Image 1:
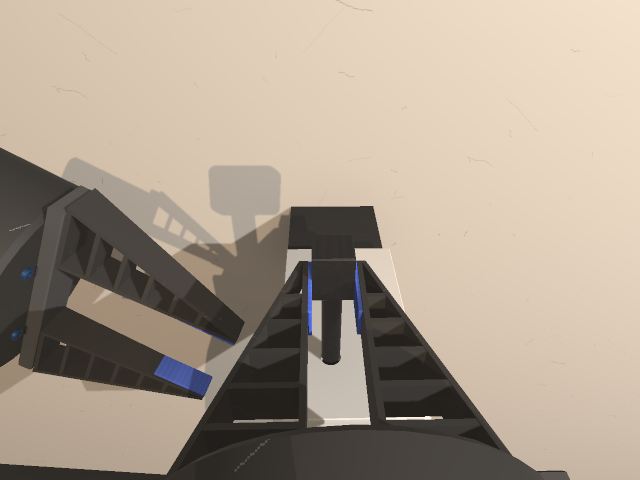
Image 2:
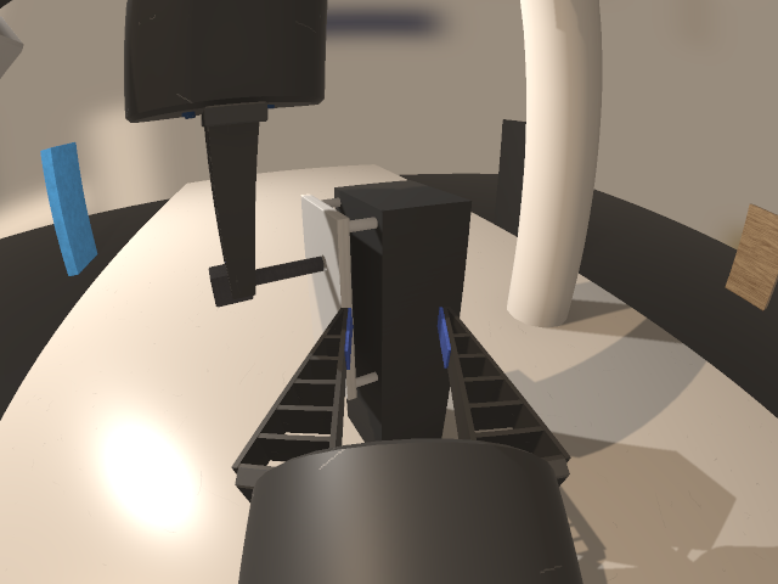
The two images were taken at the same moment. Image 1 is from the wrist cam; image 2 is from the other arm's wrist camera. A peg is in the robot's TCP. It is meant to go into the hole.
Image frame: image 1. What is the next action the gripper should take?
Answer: It's lined up and straight, so guide it straight in.
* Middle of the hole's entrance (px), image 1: [330, 356]
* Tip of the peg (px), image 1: [330, 354]
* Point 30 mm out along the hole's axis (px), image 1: [331, 301]
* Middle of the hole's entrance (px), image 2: [324, 263]
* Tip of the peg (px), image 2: [321, 263]
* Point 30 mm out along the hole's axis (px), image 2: [262, 275]
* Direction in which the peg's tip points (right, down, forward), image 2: [0.88, -0.22, 0.43]
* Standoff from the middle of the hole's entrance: 1.2 mm
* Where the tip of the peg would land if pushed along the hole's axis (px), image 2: [324, 263]
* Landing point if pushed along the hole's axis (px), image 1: [330, 356]
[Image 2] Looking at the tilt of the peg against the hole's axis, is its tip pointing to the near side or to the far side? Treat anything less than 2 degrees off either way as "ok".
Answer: ok
